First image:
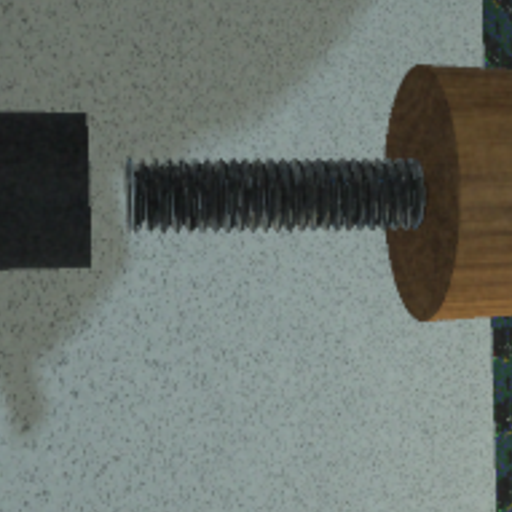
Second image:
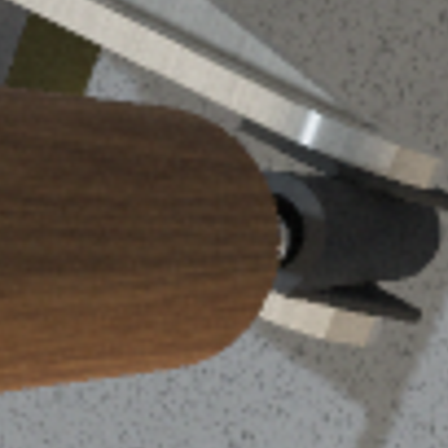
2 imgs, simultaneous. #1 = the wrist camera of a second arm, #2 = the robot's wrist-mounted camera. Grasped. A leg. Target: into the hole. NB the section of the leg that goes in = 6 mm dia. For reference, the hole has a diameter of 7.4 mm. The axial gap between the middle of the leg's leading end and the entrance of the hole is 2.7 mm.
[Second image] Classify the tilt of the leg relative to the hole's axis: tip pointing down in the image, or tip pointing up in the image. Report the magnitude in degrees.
0°
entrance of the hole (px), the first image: (88,190)
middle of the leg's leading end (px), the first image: (127,196)
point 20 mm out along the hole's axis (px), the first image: (352,189)
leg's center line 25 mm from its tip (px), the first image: (441,193)
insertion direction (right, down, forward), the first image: [-0.94, 0.03, -0.33]
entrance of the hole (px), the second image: (267,231)
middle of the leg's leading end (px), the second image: (258,237)
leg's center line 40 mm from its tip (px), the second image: (48,239)
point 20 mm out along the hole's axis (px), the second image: (179,231)
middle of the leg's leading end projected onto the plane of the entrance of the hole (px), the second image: (269,237)
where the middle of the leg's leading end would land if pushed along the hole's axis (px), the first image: (89,196)

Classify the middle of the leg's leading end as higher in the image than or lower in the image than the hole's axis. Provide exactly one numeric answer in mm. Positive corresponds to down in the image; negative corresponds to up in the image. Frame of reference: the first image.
0.5
